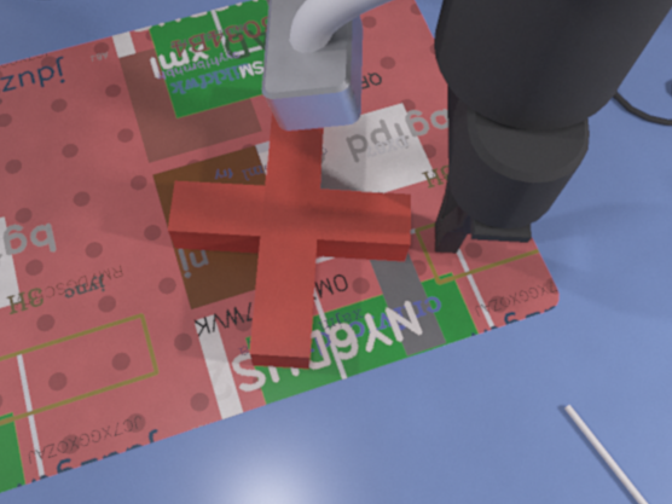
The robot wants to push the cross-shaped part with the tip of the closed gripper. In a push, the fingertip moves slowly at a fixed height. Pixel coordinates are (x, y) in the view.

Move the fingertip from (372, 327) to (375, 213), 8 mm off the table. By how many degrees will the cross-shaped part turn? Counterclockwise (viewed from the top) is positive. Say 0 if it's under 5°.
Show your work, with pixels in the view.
In the view, it goes mostly up.
The center of mass is at (290, 221).
The push's line passes right of the center of mass.
Pushing up, right of the center of mass, turns it counterclockwise.
Answer: 23
